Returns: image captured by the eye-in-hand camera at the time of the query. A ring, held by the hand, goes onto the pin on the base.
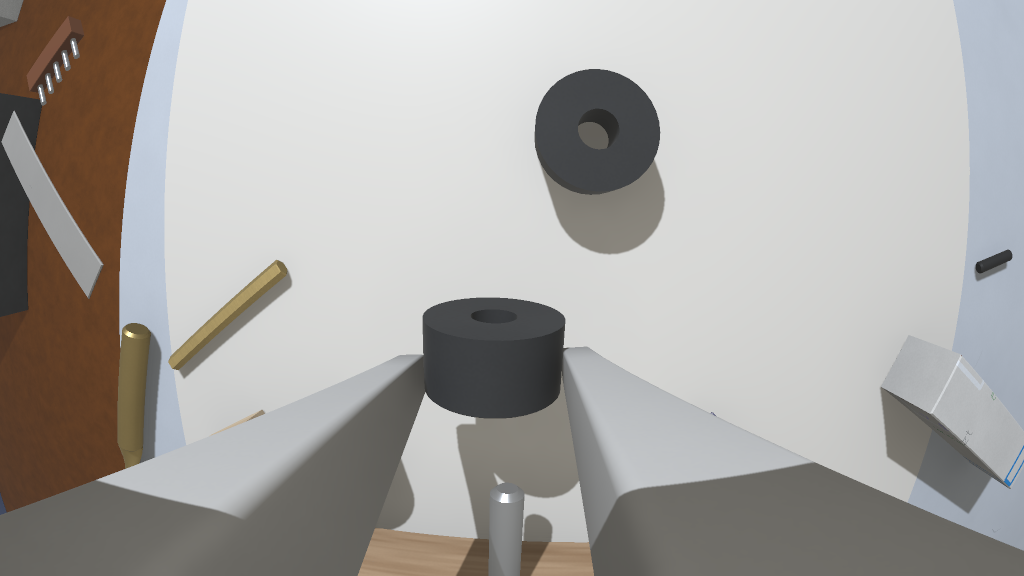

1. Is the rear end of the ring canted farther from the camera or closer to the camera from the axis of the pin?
closer

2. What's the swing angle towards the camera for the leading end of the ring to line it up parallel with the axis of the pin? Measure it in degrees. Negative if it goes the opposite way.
+5

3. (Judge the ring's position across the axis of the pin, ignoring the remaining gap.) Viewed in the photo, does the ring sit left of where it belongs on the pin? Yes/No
Yes

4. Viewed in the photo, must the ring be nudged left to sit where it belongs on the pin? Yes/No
No

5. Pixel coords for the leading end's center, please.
(492, 386)

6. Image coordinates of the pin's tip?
(507, 488)

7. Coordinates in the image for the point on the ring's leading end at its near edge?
(490, 419)

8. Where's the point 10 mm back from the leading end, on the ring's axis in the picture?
(493, 349)

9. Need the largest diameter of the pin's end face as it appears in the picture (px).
22

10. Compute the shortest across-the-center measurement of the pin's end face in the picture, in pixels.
11

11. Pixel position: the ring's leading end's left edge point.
(425, 383)

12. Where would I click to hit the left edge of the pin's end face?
(496, 487)

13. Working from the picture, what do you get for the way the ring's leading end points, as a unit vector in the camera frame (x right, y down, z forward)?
[-0.03, 0.97, 0.25]

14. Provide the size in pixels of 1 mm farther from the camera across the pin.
1.9

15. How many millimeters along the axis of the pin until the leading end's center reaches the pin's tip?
31 mm

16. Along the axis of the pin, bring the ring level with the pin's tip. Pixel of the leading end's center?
(490, 487)
